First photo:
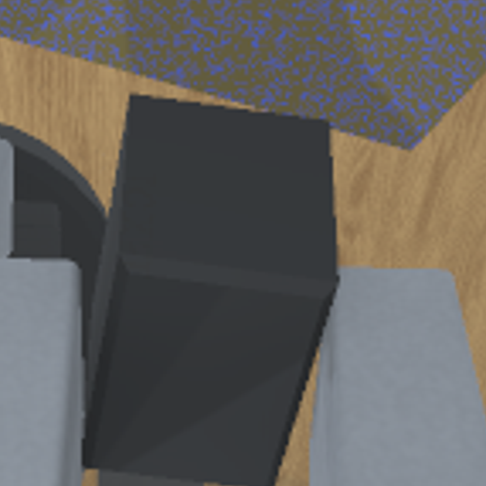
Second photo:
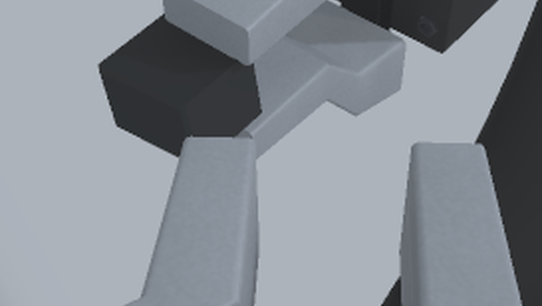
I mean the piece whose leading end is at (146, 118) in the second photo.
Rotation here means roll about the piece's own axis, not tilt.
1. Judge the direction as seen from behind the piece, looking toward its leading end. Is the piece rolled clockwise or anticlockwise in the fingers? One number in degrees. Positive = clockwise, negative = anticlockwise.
8

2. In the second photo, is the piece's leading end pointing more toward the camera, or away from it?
Toward

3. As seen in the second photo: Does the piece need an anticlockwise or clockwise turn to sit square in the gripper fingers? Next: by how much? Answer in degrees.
8 degrees clockwise

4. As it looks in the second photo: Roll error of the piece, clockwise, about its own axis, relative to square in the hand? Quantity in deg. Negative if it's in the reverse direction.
-8

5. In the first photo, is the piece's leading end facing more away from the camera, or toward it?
Away
